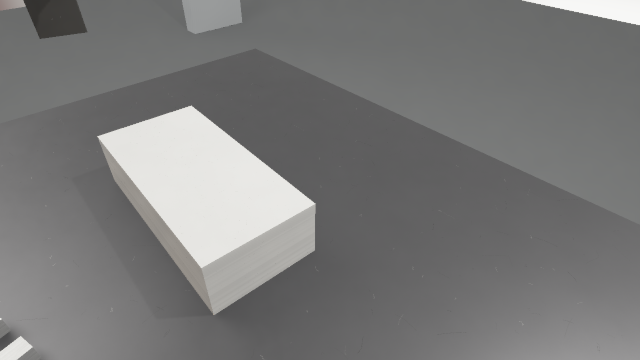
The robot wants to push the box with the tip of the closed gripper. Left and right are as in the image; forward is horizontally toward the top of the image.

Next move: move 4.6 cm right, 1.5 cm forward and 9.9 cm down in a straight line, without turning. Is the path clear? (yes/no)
yes
